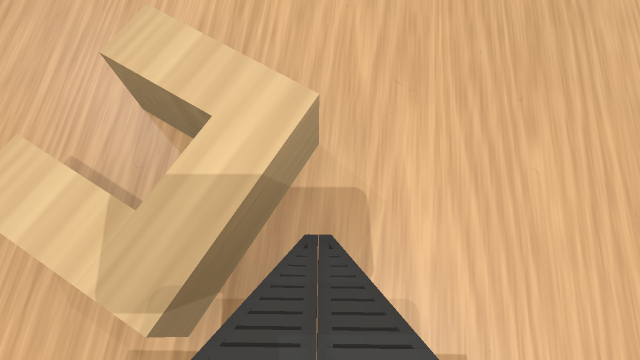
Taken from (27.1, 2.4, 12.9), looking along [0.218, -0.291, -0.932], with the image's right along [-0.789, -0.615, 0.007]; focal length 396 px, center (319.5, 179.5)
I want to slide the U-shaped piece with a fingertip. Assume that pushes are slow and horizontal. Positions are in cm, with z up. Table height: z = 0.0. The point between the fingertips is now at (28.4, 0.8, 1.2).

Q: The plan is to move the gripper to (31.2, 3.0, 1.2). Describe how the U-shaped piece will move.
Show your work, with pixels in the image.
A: The push goes from (317, 257) to (192, 258).
In the image, it goes mostly left.
The center of mass is at (178, 173). Projected to the push's height, it's at (182, 178).
The push's line passes below the center of mass.
Pushing left, below the center of mass, turns it clockwise.
Answer: It slides, and turns clockwise by about 15° (seen from above).
